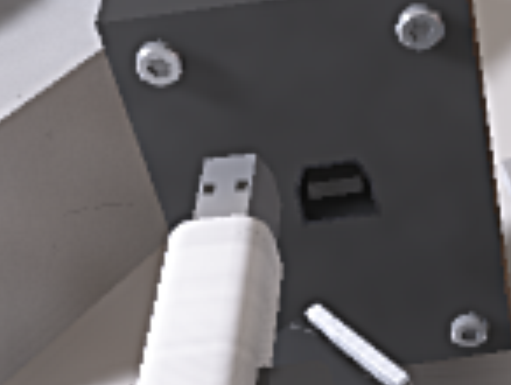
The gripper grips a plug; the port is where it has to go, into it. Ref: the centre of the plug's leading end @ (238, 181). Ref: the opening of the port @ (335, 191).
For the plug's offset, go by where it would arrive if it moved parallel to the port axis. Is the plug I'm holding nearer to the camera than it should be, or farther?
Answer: It's nearer than it should be.
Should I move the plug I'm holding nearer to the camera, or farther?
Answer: I should move it farther.
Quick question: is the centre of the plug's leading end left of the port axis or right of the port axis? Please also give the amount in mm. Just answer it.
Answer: left, 11.0 mm
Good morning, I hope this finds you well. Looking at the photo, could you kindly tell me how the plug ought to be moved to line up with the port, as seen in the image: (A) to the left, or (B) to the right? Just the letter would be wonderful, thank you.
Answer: B
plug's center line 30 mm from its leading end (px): (206, 377)
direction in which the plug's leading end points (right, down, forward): [-0.06, -0.67, 0.74]
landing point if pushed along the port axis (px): (242, 142)
